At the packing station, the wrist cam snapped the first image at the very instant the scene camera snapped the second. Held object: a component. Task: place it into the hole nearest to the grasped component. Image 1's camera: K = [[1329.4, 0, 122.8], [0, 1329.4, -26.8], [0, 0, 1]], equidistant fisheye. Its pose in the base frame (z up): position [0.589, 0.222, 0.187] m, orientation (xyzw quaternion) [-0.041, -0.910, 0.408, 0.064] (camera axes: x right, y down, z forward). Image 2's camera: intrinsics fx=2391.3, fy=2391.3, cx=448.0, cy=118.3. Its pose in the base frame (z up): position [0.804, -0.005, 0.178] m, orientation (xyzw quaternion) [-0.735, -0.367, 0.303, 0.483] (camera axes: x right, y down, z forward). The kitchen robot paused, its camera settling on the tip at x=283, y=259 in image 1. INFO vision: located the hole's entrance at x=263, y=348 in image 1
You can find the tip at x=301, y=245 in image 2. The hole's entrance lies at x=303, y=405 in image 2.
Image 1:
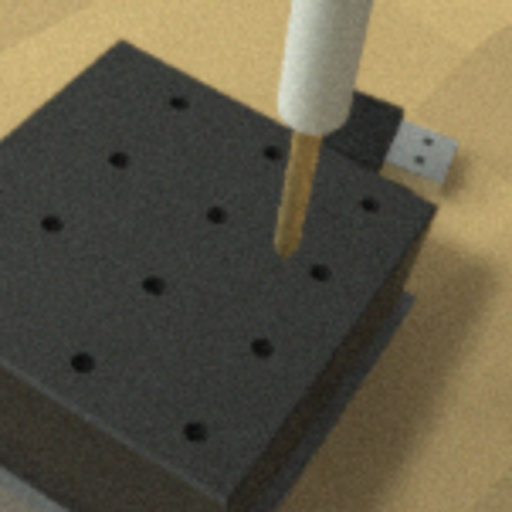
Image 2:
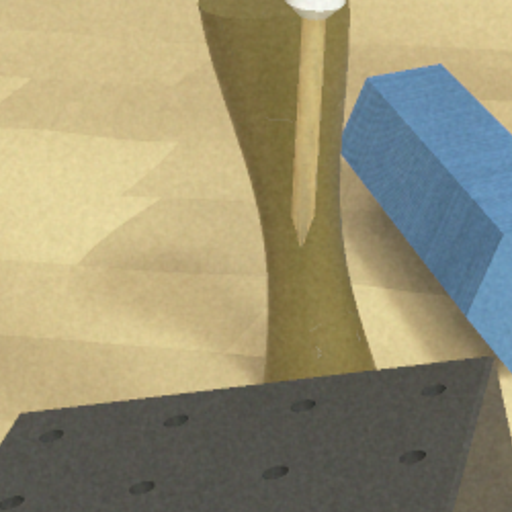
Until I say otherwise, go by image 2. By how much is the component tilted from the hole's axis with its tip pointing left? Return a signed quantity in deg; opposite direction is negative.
+15

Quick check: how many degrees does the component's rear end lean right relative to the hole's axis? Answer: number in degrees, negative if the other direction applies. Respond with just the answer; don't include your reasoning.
+15

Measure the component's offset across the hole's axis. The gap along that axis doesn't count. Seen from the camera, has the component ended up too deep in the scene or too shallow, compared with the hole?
Too shallow

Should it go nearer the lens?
No

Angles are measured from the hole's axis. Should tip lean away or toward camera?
toward

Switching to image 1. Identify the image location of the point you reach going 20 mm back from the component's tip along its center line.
x=299, y=176

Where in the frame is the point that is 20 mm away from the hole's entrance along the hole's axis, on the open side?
x=296, y=254

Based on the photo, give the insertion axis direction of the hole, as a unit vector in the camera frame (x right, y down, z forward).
[-0.14, 0.80, 0.58]

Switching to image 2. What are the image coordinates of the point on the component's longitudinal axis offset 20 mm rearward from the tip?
x=309, y=105

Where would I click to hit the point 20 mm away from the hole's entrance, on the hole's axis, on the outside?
x=270, y=273

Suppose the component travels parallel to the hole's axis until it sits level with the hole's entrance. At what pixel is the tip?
x=339, y=402

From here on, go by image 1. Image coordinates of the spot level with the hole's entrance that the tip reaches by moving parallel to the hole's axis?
x=244, y=370

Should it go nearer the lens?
No

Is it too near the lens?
Yes

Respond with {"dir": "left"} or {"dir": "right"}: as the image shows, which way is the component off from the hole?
{"dir": "left"}

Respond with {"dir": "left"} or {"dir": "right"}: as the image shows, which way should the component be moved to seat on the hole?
{"dir": "right"}
